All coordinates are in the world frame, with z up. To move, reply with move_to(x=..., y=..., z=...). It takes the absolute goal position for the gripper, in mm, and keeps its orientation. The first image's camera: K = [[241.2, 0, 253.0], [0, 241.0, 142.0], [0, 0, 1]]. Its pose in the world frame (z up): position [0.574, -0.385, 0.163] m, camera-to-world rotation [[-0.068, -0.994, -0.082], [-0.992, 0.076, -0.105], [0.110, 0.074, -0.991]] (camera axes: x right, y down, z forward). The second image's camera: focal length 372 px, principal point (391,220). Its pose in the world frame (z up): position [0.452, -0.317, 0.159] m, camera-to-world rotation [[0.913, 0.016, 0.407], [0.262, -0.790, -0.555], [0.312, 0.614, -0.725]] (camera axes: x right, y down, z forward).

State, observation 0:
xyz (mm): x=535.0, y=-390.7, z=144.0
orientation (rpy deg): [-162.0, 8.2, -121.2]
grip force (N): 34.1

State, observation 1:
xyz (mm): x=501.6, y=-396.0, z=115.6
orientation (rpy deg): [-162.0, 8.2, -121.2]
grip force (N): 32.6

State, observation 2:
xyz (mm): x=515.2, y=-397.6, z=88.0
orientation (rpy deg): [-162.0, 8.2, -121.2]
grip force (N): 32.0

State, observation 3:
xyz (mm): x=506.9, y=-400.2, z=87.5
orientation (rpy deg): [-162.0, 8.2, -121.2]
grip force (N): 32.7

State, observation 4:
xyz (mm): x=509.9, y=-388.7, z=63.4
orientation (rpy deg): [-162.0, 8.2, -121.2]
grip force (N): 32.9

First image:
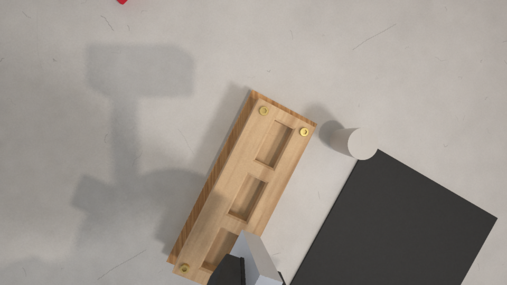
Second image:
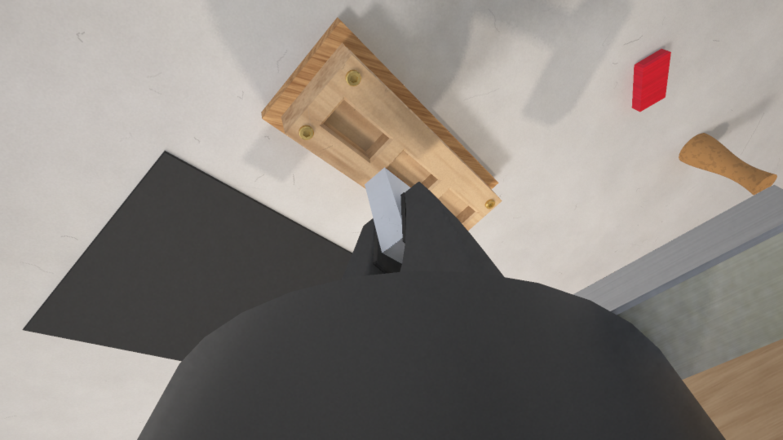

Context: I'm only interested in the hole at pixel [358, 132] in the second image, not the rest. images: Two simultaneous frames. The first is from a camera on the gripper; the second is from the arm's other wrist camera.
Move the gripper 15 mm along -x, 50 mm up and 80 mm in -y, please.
move_to(x=494.9, y=-468.7, z=113.4)
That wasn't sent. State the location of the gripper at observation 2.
x=515.2, y=-397.6, z=88.0
